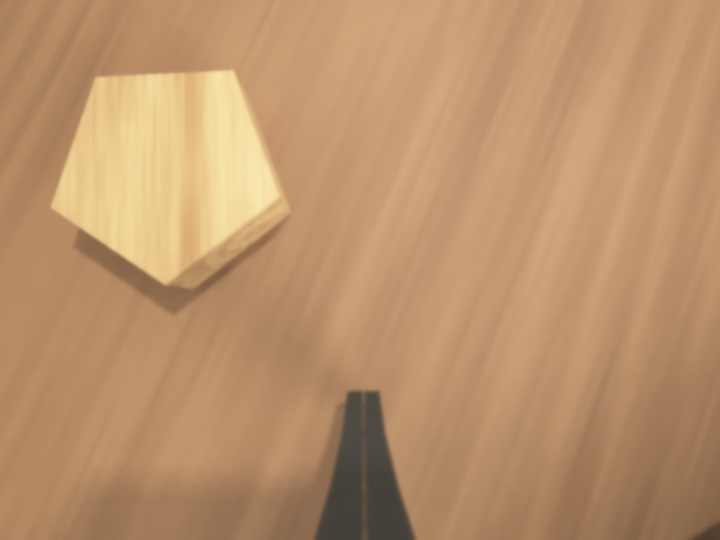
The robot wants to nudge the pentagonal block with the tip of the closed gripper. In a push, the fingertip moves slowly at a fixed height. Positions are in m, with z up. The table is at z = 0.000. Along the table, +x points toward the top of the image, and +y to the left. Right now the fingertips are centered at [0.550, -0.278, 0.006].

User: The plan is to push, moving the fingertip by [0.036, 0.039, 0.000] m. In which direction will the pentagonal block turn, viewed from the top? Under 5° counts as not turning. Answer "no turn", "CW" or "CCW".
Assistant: CW
